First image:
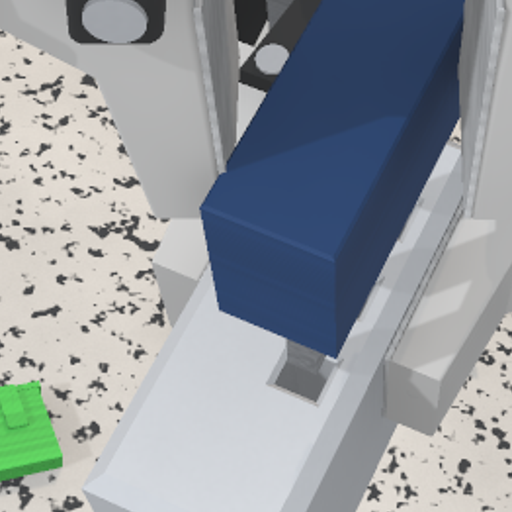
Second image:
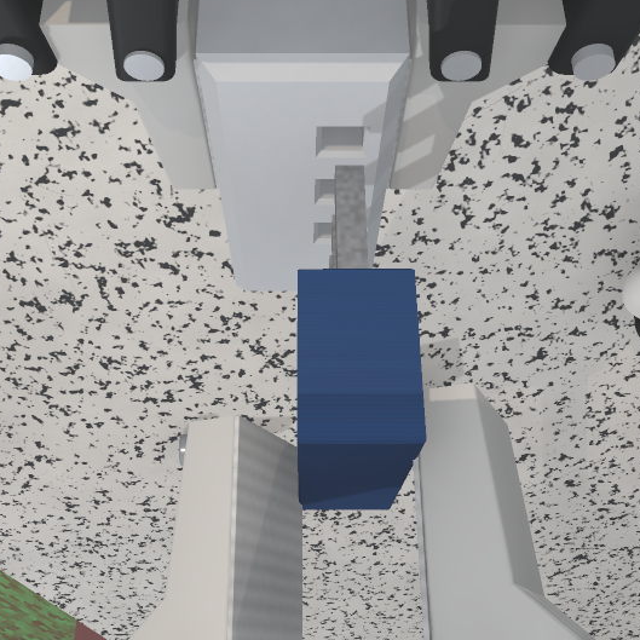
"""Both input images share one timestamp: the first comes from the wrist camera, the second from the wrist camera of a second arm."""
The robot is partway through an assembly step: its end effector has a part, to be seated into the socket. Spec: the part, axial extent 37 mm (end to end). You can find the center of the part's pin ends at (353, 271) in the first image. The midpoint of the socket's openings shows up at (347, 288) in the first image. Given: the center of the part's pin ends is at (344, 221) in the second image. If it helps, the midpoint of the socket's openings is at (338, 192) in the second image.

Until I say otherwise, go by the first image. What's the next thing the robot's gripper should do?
It's lined up and straight, so guide it straight in.
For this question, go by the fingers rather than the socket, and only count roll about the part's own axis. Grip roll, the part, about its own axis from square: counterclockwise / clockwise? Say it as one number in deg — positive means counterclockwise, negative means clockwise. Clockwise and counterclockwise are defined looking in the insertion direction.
-24
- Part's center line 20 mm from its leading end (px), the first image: (354, 175)
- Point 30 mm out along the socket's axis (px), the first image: (347, 143)
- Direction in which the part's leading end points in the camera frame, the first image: [0.01, 0.41, 0.91]
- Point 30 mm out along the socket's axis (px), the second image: (343, 393)
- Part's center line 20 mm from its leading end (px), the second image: (348, 354)
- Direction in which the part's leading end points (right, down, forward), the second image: [0.00, -0.90, 0.43]
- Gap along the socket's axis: 4.8 mm
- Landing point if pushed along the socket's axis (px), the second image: (343, 192)
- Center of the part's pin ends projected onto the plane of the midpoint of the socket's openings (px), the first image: (353, 290)
